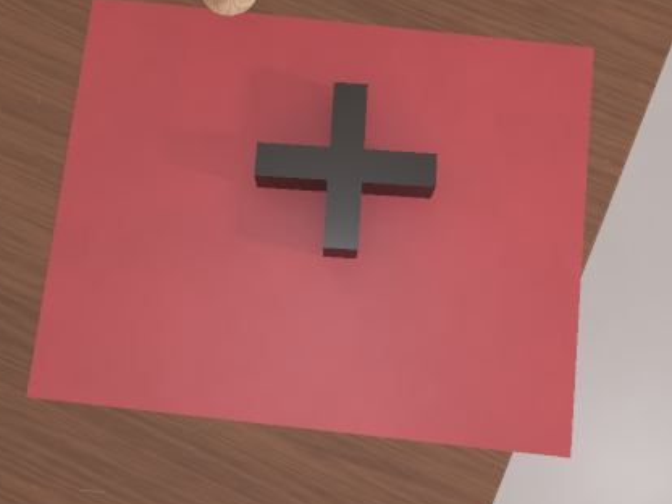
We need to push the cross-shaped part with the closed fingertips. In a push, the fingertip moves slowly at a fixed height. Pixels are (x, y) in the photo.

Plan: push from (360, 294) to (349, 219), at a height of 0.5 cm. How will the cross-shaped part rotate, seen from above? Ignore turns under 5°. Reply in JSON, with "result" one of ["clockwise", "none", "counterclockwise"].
{"result": "none"}
